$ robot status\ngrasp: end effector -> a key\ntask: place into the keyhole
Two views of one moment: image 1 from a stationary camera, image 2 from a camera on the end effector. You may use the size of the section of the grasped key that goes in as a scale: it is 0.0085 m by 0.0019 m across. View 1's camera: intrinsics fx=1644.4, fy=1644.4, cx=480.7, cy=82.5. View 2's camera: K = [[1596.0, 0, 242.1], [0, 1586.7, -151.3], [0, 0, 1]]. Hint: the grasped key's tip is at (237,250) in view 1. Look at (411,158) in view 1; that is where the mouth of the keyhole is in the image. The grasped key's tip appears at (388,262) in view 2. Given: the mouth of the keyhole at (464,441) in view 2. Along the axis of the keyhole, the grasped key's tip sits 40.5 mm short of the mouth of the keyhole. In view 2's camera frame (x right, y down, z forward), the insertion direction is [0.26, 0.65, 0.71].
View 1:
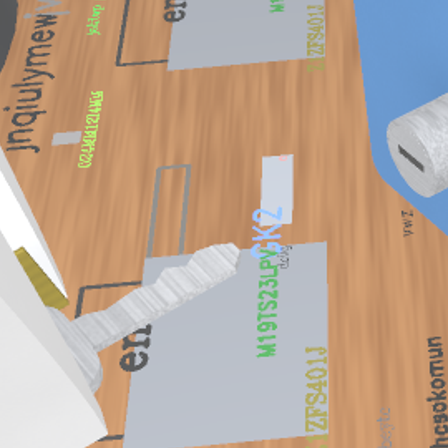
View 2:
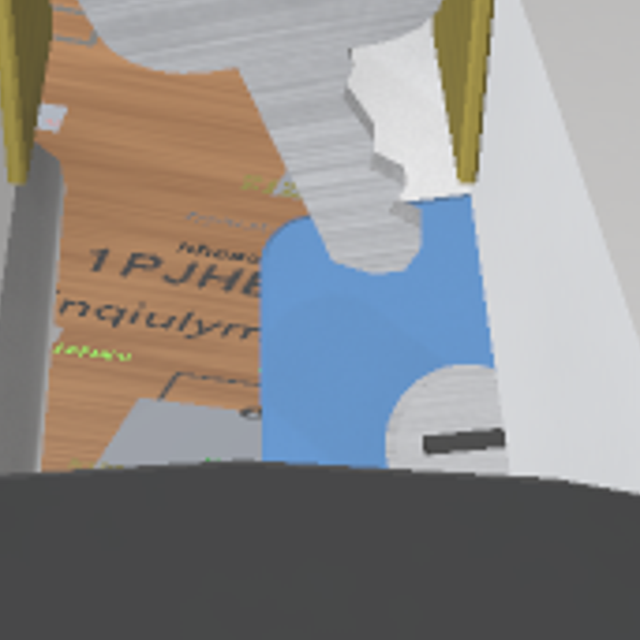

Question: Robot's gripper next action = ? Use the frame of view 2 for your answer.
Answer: It's lined up and straight, so guide it straight in.
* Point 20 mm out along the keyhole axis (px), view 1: (327,202)
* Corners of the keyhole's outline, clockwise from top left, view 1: (398,144), (423,165), (424,173), (399,152)
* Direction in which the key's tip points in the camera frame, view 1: [0.78, -0.43, 0.46]
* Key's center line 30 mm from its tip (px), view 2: (301,66)
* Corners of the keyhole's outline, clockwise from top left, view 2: (422,436), (505,427), (507,447), (424,455)
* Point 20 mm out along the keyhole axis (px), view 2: (430,361)
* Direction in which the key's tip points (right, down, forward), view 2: [0.28, 0.67, 0.69]
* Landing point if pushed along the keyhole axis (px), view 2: (465,441)
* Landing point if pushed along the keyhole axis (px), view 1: (411,158)
